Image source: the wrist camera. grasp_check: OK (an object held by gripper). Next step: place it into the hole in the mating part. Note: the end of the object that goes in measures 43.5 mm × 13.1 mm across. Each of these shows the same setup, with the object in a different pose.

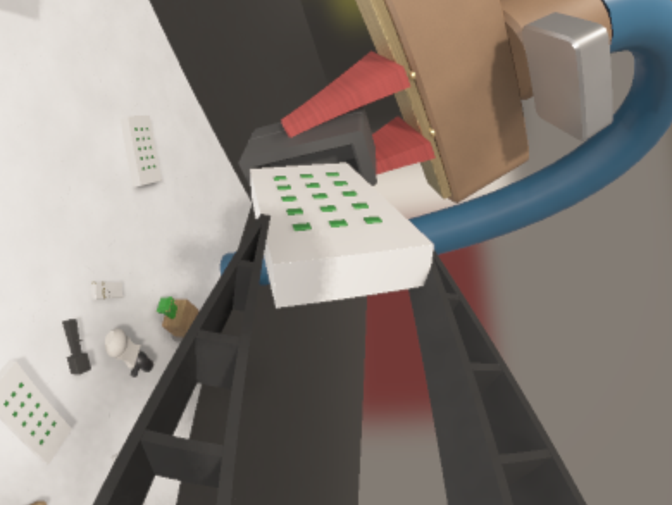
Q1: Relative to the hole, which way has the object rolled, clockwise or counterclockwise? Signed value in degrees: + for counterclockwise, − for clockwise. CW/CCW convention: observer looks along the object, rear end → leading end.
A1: -19
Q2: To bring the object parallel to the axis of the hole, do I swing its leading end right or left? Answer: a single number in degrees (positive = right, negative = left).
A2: 14
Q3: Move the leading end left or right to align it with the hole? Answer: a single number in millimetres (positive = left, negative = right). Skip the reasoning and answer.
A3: -2.8
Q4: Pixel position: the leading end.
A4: [299, 179]
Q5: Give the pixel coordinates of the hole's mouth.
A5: [307, 172]
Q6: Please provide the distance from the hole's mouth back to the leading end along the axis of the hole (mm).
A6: 8.7

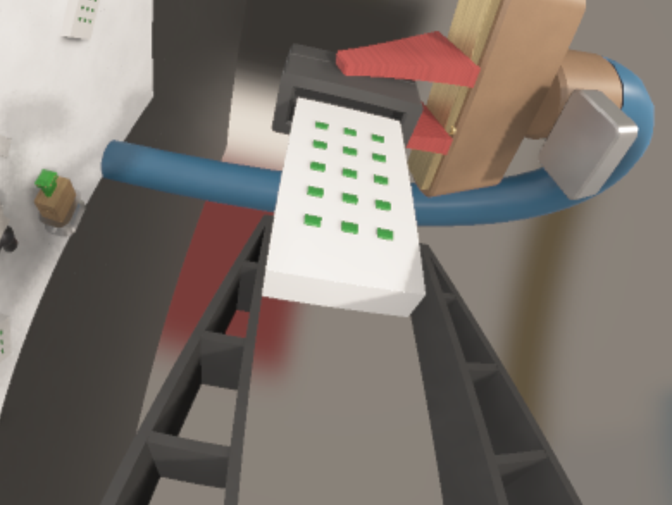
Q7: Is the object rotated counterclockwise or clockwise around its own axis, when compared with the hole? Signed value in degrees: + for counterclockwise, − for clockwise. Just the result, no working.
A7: 0
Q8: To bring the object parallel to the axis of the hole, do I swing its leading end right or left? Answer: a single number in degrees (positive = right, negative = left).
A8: 0
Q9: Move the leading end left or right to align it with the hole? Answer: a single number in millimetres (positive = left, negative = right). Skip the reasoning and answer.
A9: 0.0
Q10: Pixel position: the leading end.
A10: [345, 121]
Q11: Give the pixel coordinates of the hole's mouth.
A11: [345, 118]
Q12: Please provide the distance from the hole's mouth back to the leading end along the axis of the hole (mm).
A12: 3.0

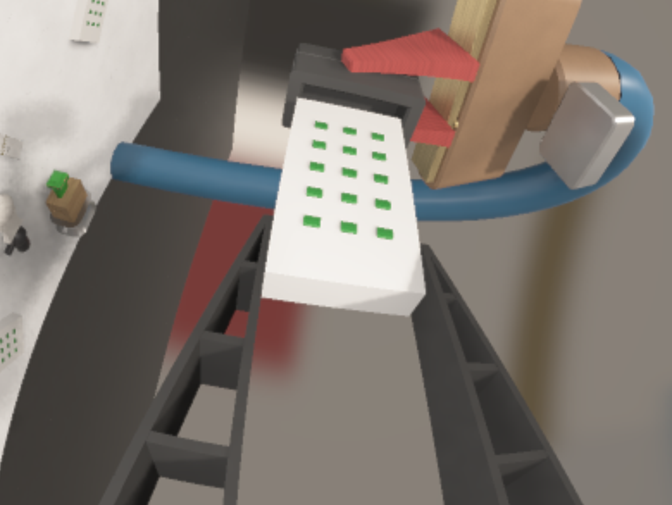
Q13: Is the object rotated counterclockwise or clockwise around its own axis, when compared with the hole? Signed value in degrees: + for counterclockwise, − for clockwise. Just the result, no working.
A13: 0
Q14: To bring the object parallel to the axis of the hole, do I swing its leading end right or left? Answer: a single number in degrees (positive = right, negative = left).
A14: 0
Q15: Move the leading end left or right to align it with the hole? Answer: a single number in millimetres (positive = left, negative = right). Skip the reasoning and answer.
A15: -2.6
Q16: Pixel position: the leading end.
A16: [346, 120]
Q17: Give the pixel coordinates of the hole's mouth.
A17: [352, 112]
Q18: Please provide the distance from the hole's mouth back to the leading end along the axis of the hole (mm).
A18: 11.5

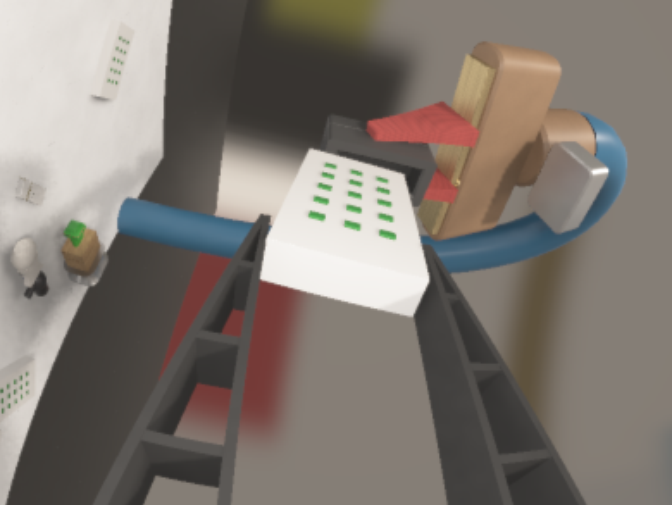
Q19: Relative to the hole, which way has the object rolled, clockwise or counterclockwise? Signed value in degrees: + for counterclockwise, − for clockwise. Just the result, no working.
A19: 0
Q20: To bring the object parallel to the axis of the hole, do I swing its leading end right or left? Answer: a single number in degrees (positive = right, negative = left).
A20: -3
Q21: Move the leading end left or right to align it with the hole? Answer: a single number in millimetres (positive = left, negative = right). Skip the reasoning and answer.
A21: -11.5
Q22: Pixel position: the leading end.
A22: [353, 174]
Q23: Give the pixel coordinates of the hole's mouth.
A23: [377, 174]
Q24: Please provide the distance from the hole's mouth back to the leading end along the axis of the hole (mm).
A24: 28.0

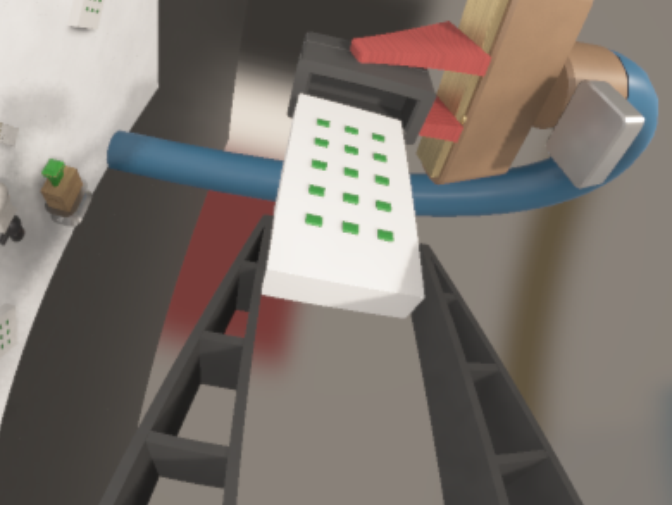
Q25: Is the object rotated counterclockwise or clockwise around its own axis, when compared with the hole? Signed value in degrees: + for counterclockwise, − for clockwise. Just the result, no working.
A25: -2
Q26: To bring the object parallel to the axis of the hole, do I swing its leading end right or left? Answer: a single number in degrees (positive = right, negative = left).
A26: 0
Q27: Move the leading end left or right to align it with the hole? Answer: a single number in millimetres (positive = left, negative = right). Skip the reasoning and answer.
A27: -6.0
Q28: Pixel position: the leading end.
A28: [346, 119]
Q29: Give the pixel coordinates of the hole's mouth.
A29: [360, 104]
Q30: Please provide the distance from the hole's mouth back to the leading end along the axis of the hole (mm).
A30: 9.2
